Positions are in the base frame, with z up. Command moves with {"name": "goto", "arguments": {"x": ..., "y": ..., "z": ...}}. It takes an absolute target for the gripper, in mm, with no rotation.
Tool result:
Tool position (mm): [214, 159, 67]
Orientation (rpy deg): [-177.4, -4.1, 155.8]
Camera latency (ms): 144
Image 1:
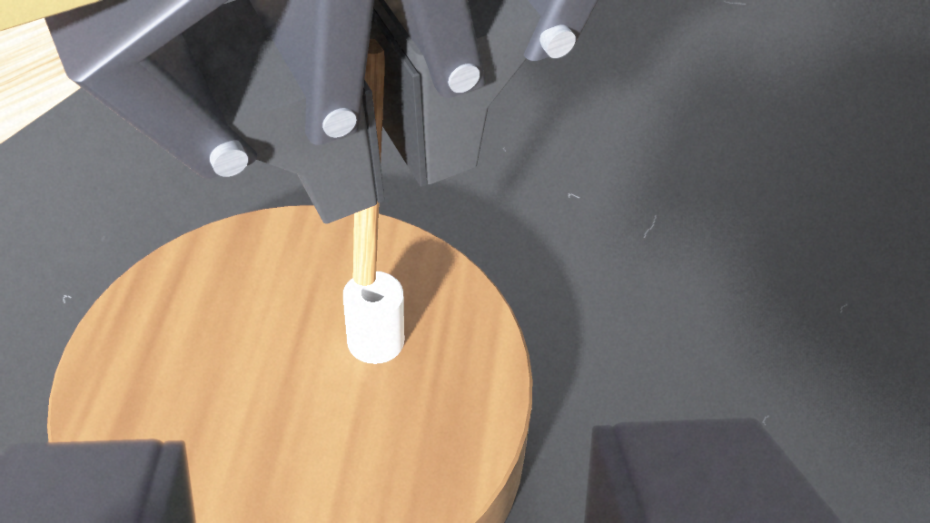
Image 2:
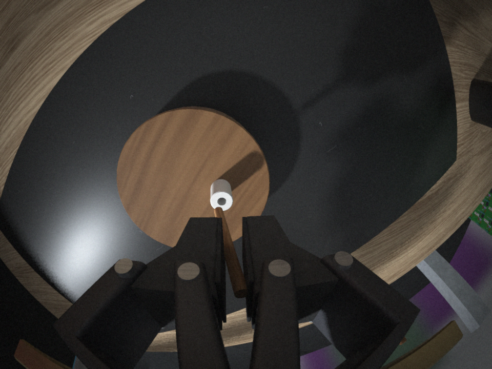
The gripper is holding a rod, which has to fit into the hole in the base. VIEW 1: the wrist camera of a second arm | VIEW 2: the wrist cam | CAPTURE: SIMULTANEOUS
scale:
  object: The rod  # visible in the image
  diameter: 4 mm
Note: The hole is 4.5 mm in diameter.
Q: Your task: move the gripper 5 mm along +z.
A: {"name": "goto", "arguments": {"x": 214, "y": 159, "z": 72}}
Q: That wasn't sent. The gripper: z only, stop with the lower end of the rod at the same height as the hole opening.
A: {"name": "goto", "arguments": {"x": 214, "y": 159, "z": 61}}
